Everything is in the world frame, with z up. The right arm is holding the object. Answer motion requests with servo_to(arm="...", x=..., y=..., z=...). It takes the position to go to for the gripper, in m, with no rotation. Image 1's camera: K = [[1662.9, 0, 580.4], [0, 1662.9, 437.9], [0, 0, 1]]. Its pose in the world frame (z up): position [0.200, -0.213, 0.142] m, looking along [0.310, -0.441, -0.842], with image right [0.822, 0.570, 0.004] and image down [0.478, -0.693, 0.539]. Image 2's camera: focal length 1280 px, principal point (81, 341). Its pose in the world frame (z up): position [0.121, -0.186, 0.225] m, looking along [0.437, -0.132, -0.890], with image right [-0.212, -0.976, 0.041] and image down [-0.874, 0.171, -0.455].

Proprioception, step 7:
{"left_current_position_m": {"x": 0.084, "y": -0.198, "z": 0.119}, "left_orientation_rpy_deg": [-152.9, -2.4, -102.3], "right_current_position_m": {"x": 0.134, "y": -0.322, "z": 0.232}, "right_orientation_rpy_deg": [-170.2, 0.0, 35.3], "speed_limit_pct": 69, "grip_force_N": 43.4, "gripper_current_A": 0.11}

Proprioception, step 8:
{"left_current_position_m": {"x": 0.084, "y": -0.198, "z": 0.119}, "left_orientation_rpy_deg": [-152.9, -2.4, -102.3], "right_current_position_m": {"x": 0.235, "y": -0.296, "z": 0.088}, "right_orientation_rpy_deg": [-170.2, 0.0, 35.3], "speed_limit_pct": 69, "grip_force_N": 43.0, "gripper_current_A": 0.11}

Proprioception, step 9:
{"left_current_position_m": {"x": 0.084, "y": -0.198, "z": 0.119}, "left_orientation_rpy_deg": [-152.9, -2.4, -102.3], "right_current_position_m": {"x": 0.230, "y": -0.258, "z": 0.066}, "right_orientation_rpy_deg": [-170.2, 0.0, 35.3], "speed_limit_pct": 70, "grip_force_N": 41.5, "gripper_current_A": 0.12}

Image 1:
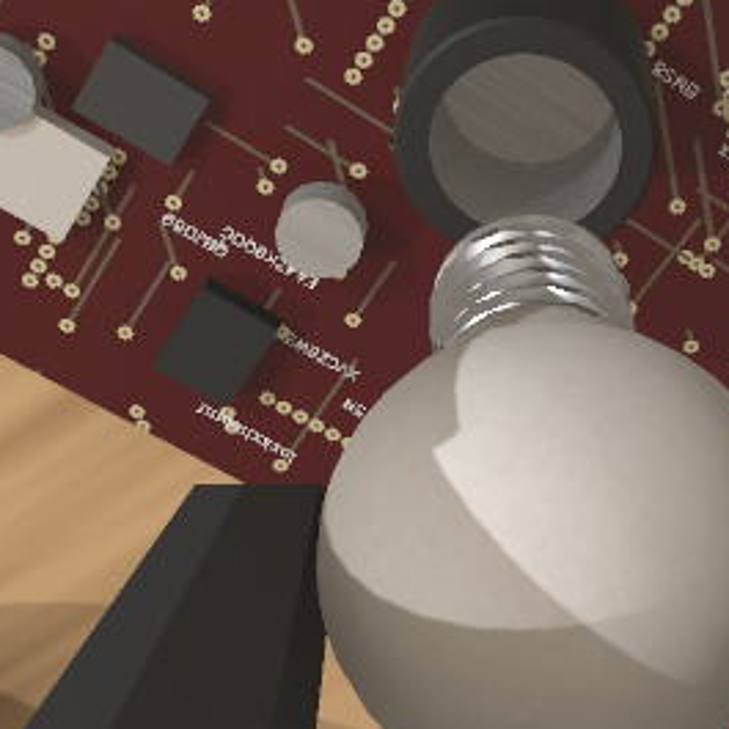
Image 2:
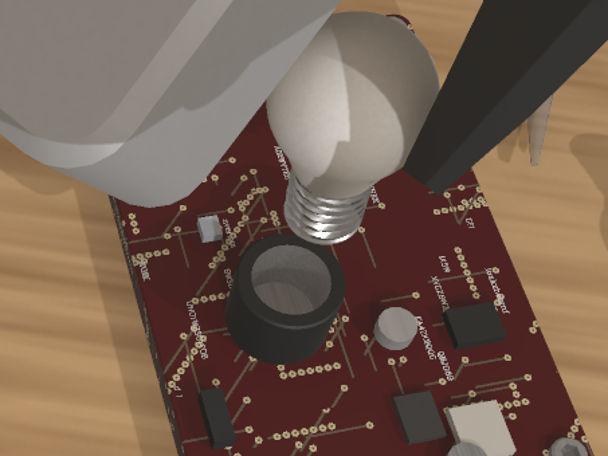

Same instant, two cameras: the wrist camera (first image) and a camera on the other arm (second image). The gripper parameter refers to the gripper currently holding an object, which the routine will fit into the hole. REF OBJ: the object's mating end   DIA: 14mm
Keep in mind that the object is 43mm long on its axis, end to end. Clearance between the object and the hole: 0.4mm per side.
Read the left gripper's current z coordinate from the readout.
0.119 m

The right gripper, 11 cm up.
servo_to(arm="right", x=0.230, y=-0.258, z=0.176)
